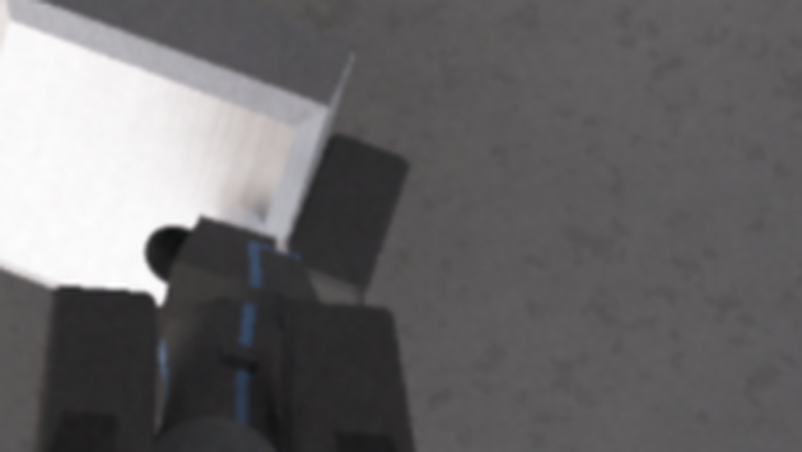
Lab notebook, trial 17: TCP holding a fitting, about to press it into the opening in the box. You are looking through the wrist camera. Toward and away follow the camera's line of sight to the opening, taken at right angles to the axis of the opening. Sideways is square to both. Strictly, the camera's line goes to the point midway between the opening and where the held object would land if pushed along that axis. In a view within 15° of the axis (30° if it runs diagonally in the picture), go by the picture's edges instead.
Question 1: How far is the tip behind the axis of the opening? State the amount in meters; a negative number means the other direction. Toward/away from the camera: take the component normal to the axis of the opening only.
-0.005

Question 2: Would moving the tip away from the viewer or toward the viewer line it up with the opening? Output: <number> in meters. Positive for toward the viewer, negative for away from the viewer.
-0.005

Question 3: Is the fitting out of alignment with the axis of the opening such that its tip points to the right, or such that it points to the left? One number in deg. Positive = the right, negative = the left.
-8.4

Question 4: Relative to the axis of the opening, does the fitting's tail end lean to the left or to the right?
right

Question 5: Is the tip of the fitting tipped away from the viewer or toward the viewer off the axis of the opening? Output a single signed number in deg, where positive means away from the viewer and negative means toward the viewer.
4.7

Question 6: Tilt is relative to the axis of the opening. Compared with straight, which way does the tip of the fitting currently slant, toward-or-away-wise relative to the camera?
Away from the camera
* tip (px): [235, 231]
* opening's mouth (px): [177, 256]
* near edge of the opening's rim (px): [190, 230]
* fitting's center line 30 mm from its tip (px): [219, 417]
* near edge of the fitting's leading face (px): [247, 207]
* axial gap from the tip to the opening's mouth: 0.002 m
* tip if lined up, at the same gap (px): [172, 265]
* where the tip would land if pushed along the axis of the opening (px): [239, 222]
